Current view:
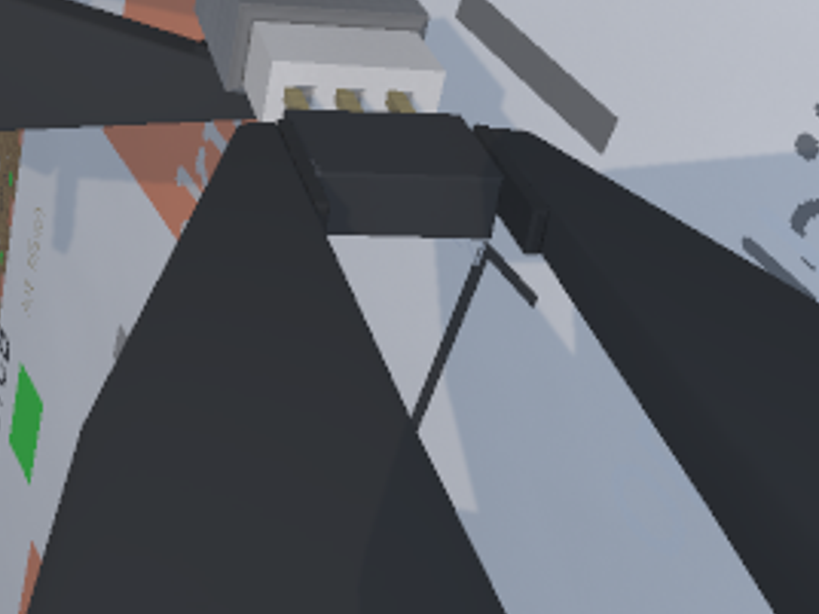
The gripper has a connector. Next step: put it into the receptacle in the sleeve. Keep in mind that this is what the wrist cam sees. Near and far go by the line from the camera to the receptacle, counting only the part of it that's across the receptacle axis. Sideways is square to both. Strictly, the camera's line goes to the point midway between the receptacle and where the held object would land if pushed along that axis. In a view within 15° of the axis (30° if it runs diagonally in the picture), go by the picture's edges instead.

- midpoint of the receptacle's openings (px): (352, 99)
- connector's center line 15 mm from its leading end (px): (381, 167)
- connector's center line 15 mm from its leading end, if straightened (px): (382, 167)
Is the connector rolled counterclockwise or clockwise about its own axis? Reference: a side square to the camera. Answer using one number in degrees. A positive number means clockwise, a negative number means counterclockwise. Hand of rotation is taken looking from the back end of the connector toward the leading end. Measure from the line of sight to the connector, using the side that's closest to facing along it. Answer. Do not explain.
33
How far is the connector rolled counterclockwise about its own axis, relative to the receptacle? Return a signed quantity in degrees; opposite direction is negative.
2
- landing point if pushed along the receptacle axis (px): (332, 78)
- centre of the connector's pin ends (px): (342, 96)
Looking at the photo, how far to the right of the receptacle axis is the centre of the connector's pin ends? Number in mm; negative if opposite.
-0.7
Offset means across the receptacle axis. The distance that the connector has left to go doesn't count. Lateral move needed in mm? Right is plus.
0.7 mm
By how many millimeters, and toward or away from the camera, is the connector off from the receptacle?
3.3 mm toward the camera.
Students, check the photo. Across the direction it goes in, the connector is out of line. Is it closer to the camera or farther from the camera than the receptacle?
Closer
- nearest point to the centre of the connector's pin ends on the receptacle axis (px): (363, 118)
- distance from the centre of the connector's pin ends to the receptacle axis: 3.3 mm
